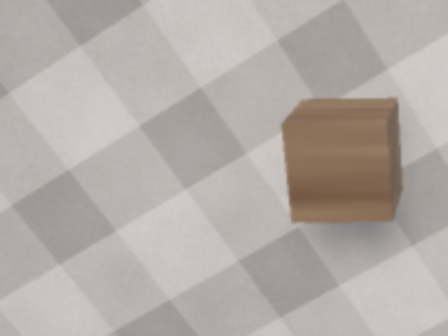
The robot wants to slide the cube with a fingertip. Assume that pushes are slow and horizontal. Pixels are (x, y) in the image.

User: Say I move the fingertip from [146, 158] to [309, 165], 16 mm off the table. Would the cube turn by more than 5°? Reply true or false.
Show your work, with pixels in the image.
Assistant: In the image, it goes mostly right.
The center of mass is at [346, 158]. Projected to the push's height, it's at [342, 165].
The push's line passes through the center of mass.
Pushing right, through the center of mass, slides it with almost no turn.
Answer: false
